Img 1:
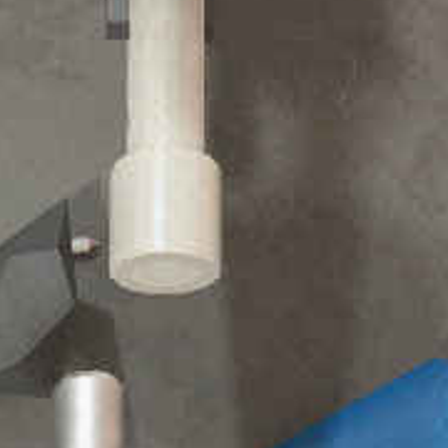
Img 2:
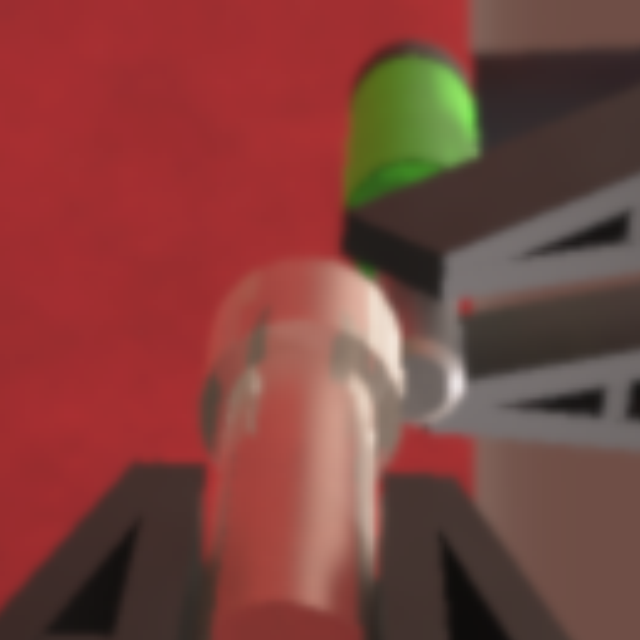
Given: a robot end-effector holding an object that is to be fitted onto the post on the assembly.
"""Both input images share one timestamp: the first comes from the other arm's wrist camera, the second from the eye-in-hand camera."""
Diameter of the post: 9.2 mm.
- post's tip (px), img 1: (90, 378)
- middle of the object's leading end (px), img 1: (164, 274)
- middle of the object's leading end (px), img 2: (304, 347)
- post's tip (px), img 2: (416, 386)
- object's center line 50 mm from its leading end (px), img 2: (287, 611)
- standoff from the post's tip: 19.9 mm
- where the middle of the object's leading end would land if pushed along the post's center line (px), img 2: (313, 273)
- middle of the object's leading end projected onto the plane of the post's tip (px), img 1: (165, 402)
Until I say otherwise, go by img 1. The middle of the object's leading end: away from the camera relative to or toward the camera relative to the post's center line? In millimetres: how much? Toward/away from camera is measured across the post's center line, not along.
away, 11.3 mm
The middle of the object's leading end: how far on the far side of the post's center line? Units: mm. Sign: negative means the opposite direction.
11.3
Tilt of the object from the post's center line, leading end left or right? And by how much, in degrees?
0°
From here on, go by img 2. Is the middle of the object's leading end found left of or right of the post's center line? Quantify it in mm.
left, 10.5 mm
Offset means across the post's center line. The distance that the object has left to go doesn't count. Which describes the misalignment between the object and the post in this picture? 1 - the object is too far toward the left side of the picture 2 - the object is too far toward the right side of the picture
1
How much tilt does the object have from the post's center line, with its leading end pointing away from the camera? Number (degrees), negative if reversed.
0
